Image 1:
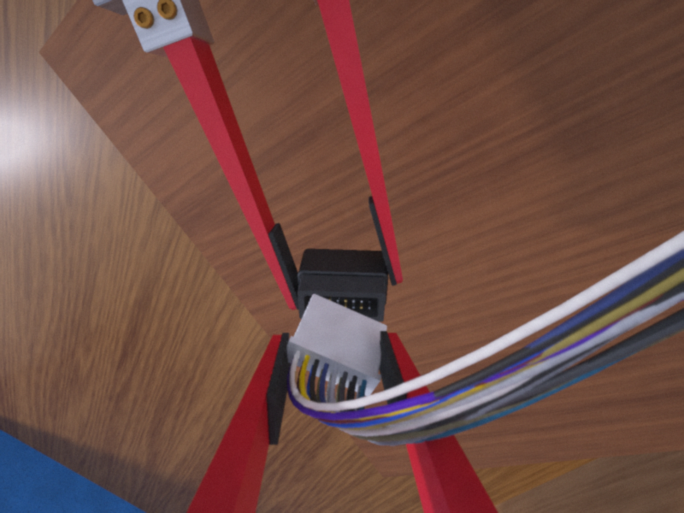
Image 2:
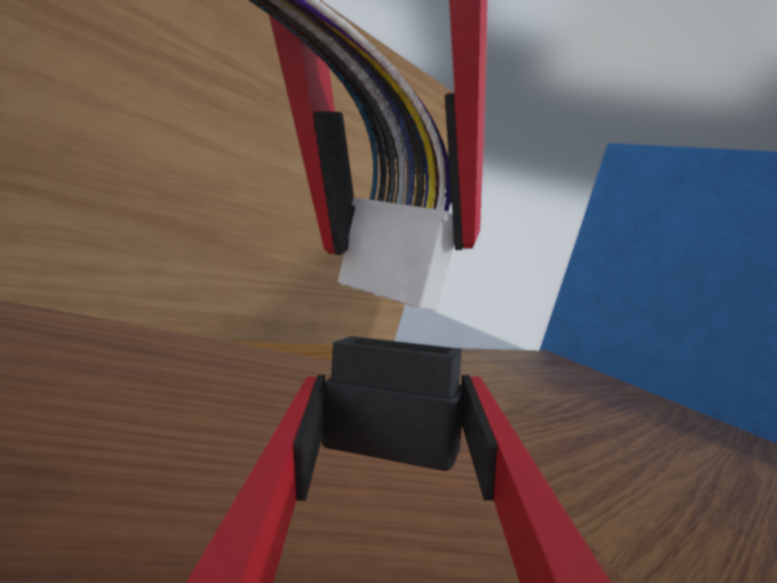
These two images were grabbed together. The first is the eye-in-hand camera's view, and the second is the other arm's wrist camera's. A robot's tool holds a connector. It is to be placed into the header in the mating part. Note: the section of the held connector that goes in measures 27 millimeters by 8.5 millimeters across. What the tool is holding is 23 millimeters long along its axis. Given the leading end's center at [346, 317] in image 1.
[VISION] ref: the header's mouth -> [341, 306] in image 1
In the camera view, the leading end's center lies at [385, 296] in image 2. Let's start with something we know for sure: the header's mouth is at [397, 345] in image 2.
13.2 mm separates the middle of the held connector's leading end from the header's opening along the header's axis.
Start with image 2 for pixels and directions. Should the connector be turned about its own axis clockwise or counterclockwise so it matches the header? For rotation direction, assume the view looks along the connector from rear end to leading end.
counterclockwise

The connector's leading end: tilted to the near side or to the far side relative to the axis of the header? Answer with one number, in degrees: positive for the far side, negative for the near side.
1

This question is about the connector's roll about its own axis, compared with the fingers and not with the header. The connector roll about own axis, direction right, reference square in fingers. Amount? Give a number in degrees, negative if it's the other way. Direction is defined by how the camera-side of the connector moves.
-20

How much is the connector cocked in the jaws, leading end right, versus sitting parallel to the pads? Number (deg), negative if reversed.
-15

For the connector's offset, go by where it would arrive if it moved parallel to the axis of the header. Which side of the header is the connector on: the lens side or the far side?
the lens side

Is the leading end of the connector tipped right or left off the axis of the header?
left
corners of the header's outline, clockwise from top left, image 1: [303, 295], [379, 298], [377, 317], [304, 314]
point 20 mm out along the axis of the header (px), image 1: [338, 345]
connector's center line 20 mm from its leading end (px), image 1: [332, 362]
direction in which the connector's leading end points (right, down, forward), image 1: [0.22, -0.56, 0.80]
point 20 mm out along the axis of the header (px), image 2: [402, 270]
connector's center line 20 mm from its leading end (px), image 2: [404, 218]
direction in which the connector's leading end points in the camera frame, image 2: [-0.24, 0.97, 0.07]
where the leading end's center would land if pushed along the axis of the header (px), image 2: [381, 348]
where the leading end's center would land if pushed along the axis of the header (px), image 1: [348, 293]

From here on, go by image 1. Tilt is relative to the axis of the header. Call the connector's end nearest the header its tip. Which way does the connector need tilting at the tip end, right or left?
Left
